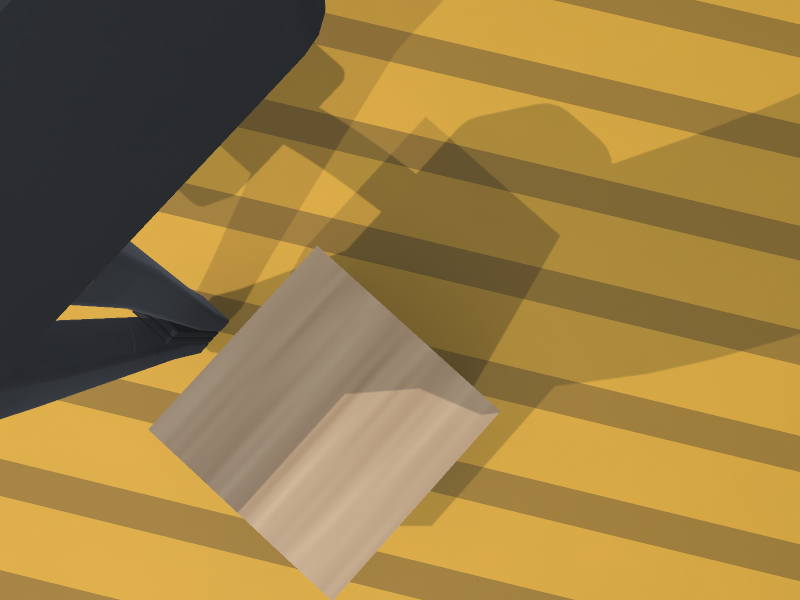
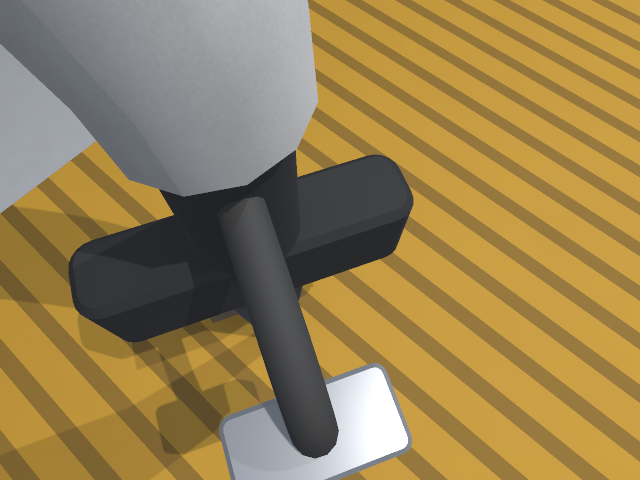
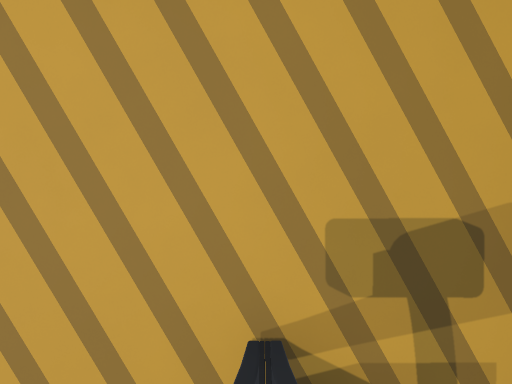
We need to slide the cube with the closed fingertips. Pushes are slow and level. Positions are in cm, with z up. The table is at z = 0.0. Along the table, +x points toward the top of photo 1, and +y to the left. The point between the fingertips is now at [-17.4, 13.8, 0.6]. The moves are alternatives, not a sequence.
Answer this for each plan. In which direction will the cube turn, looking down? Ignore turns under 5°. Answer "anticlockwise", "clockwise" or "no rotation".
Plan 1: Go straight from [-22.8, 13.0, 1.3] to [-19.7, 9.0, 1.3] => no rotation
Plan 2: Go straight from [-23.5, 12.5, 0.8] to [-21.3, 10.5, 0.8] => no rotation
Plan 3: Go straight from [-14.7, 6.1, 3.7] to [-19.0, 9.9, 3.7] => anticlockwise
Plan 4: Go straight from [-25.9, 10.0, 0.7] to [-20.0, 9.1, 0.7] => anticlockwise
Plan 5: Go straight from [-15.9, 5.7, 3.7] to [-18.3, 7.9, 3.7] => no rotation
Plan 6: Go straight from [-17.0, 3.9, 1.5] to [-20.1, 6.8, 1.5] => clockwise
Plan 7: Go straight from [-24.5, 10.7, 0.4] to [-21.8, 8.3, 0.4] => anticlockwise
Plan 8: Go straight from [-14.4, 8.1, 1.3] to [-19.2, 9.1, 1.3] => anticlockwise
